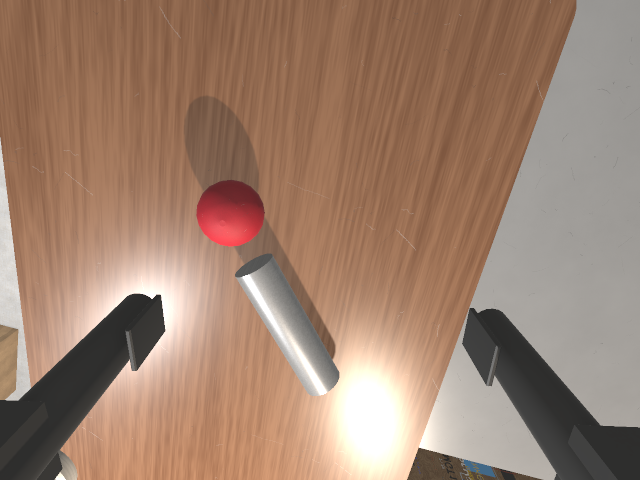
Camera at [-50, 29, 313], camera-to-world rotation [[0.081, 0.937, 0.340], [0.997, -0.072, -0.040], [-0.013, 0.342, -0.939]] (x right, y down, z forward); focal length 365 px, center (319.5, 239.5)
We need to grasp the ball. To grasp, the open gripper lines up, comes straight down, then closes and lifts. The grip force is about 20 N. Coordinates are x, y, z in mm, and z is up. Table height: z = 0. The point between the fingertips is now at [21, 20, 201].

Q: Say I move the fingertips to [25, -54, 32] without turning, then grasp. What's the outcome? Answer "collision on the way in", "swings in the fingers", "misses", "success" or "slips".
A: success

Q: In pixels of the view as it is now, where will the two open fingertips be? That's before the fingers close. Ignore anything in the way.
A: [161, 211] and [295, 217]

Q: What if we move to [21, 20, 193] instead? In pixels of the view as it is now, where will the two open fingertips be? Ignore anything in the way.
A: [172, 301] and [457, 313]

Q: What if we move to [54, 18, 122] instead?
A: [228, 291] and [409, 299]
